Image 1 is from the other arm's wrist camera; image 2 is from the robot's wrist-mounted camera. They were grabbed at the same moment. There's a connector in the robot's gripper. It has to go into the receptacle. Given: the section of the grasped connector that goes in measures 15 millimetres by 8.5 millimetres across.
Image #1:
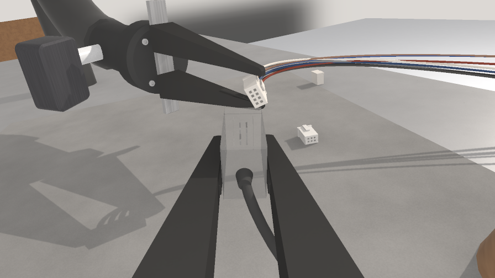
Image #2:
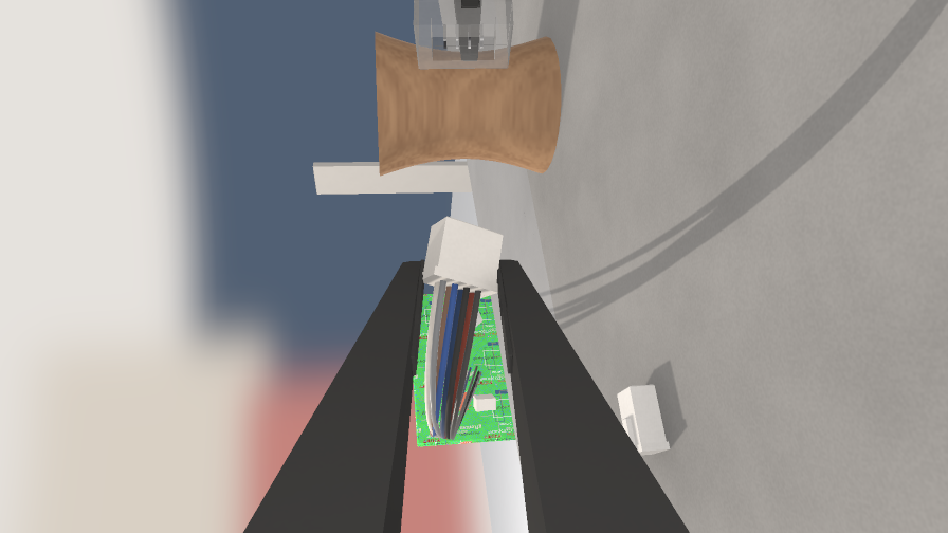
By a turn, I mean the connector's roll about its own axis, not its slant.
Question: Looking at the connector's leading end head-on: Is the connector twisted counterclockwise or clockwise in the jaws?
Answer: counterclockwise
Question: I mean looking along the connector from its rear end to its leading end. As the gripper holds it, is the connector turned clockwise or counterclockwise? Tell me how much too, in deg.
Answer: clockwise, 27 degrees
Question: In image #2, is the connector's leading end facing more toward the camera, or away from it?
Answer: away
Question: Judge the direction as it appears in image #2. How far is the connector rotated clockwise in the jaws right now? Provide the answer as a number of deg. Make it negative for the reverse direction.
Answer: 27
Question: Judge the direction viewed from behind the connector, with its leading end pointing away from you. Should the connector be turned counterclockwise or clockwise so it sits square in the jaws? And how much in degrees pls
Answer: counterclockwise, 27 degrees
